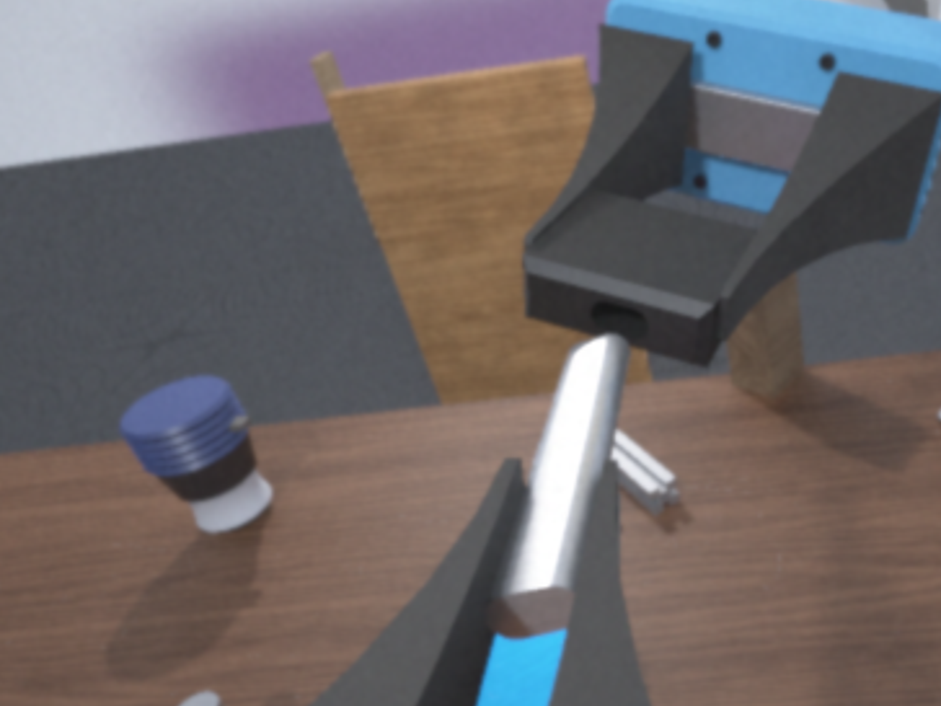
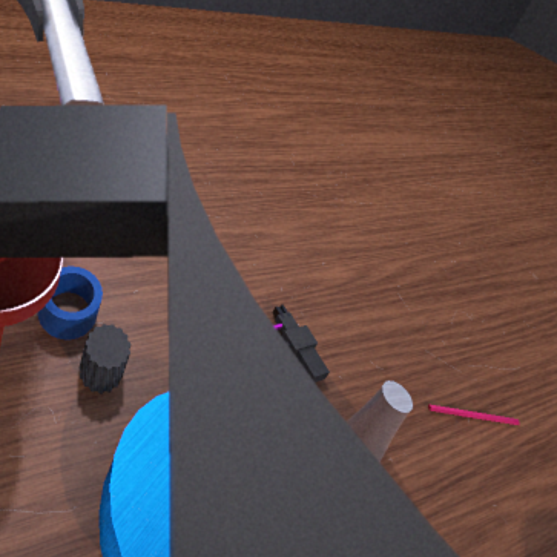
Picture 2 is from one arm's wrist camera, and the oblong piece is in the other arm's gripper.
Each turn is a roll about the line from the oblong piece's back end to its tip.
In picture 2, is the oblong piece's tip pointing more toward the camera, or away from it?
toward
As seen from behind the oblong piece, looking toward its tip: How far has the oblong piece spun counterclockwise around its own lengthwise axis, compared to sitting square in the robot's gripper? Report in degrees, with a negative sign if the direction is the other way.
19
